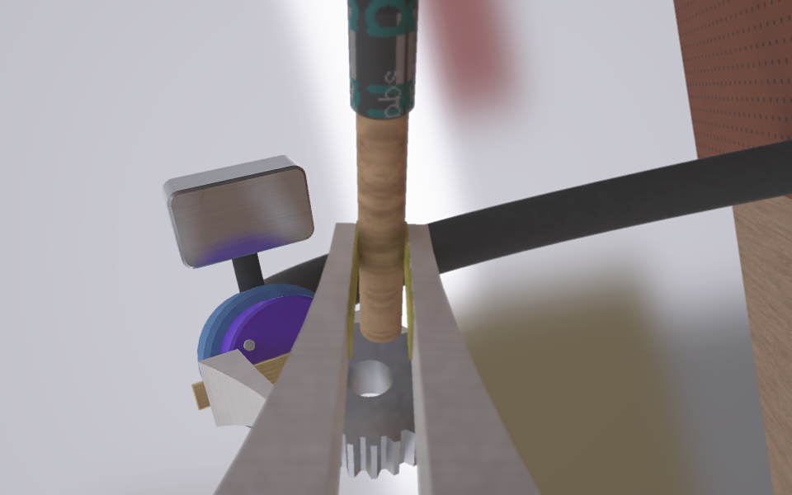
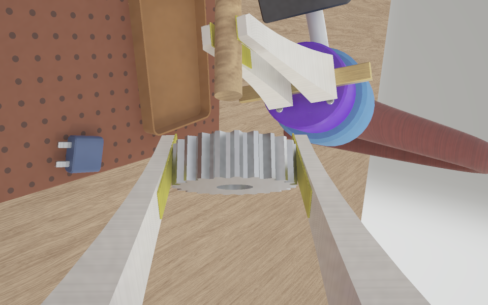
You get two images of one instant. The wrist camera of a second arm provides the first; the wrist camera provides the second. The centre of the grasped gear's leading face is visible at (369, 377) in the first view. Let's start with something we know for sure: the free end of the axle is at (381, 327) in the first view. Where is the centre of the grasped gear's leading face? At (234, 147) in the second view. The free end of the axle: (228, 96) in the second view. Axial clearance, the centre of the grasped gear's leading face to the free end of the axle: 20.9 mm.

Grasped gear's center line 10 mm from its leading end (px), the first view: (369, 400)
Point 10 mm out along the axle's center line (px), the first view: (380, 354)
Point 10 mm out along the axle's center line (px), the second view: (228, 120)
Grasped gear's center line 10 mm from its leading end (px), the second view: (234, 174)
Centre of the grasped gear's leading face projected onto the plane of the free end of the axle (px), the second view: (234, 93)
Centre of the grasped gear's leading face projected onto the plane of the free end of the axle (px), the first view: (369, 324)

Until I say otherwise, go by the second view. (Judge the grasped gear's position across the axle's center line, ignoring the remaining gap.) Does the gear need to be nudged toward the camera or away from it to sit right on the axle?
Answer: Away from it

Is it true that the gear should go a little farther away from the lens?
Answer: Yes

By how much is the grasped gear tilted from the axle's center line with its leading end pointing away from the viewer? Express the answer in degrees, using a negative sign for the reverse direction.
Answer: 0
